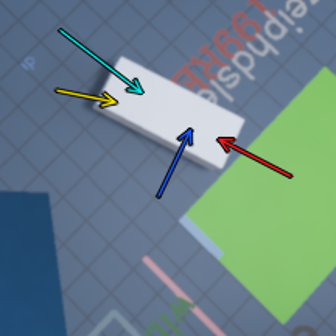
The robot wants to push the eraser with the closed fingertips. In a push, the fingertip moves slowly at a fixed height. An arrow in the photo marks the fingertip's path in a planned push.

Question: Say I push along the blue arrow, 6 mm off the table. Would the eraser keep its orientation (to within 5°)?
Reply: No
